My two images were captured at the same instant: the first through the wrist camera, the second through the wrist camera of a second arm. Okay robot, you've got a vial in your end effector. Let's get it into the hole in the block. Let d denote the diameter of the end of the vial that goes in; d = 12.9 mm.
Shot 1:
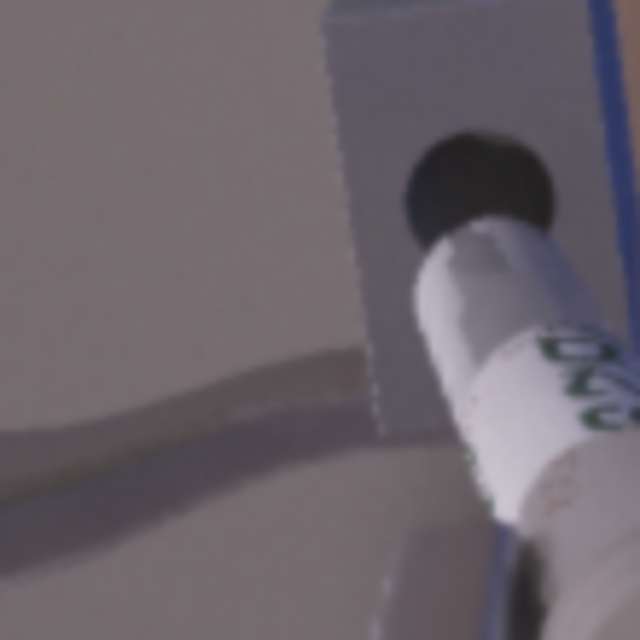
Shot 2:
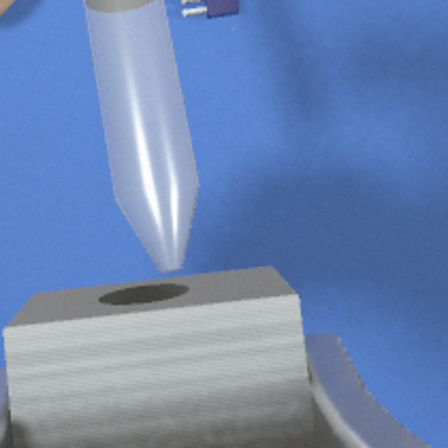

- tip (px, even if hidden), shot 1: (476, 261)
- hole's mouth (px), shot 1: (480, 203)
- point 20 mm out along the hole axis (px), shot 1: (459, 282)
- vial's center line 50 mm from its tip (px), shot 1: (573, 446)
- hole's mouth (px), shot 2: (144, 293)
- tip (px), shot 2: (171, 270)
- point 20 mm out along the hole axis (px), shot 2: (130, 157)
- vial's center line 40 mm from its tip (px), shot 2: (127, 19)
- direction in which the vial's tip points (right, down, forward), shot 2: [0.18, 0.94, -0.29]
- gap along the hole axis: 3.0 mm
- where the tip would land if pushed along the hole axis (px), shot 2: (173, 291)
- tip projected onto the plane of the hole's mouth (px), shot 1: (479, 249)

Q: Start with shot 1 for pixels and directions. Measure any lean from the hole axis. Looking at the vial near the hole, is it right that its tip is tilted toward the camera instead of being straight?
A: No

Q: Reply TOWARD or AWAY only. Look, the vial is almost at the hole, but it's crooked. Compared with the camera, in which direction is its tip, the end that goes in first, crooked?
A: AWAY

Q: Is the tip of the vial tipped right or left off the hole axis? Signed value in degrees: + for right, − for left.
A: -10

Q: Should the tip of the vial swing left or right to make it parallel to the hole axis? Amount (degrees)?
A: right, 10°

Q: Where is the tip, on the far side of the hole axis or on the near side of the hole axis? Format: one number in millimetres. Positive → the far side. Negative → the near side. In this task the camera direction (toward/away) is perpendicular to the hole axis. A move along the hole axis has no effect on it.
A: +4.2

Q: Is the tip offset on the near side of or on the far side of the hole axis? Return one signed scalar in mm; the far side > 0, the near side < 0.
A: +4.2

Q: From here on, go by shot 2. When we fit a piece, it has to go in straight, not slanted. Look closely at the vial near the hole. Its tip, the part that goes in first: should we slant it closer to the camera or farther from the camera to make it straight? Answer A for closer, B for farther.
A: B
